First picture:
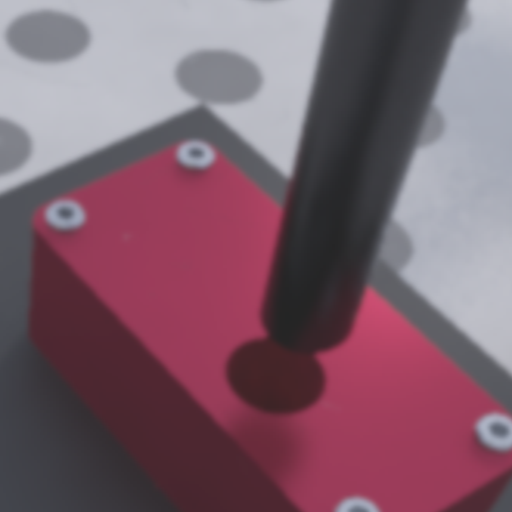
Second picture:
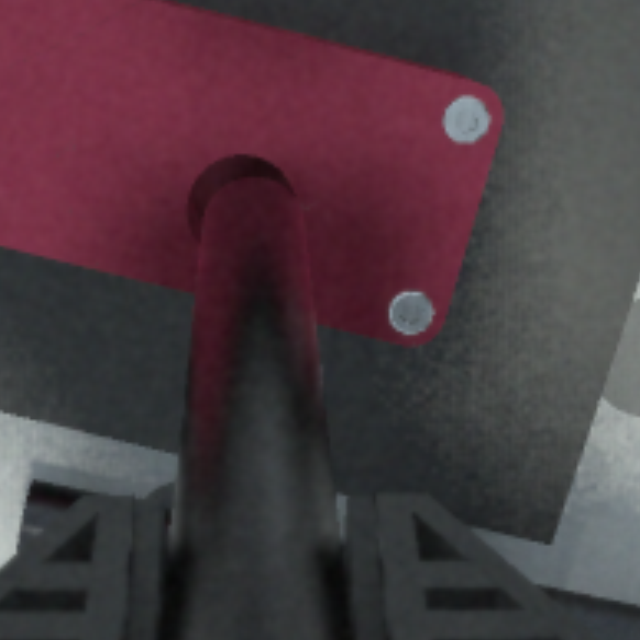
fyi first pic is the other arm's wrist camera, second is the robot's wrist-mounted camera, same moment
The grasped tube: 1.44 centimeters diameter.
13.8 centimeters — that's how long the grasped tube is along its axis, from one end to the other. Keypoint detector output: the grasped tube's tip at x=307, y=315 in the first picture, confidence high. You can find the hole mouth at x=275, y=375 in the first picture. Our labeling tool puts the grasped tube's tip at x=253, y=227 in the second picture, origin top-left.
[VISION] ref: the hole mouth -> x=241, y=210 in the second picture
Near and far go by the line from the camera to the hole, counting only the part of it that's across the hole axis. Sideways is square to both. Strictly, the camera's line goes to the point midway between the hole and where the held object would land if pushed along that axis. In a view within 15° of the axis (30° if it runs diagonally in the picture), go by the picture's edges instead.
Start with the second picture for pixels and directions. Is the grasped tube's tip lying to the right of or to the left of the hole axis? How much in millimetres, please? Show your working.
Tip at x=253, y=227, hole at x=241, y=210
Gap along the axis ≈ 15.9 mm
Pushed straight in, it lands at x=254, y=212
Its miss has a component of 12.8 px to the right
Scale that way ≈ 6.63 px/mm
Offset = 12.8 / 6.63 = 1.9 mm
Answer: 1.9 mm right
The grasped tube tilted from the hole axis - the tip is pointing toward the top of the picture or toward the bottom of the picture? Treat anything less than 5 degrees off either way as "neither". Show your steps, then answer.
Tip at x=253, y=227
50 mm back along its center line: x=253, y=342
If it were straight, that would be at x=248, y=290
The difference has a component of 53.0 px toward the bottom of the picture
At about 8.74 px/mm, that's 53.0 / 8.74 = 6.1 mm
Its rear end leans asin(6.1 / 50) = 7° that way, so its tip points toward the top of the picture
Answer: Up
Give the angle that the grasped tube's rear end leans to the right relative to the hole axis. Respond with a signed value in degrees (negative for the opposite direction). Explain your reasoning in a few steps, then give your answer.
Tip at x=253, y=227
50 mm back along its center line: x=253, y=342
If it were straight, that would be at x=248, y=290
The difference has a component of 6.3 px to the right
At about 8.9 px/mm, that's 6.3 / 8.9 = 0.7 mm
Its rear end leans asin(0.7 / 50) = 1° that way, so its tip points to the left
Answer: 1
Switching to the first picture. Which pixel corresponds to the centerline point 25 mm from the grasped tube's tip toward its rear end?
x=339, y=202
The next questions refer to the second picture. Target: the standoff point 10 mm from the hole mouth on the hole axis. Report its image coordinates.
x=240, y=219
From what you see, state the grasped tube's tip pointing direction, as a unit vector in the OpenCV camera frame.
[0.02, -0.42, 0.91]
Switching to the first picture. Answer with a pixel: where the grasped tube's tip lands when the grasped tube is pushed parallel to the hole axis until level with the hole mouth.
x=284, y=382
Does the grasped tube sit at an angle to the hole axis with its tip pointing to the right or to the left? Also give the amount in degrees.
2 degrees right
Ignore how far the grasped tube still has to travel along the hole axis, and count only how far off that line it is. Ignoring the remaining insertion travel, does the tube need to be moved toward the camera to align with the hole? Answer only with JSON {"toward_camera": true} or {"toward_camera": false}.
{"toward_camera": false}
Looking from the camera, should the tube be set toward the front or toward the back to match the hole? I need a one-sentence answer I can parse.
It should be set toward the back.
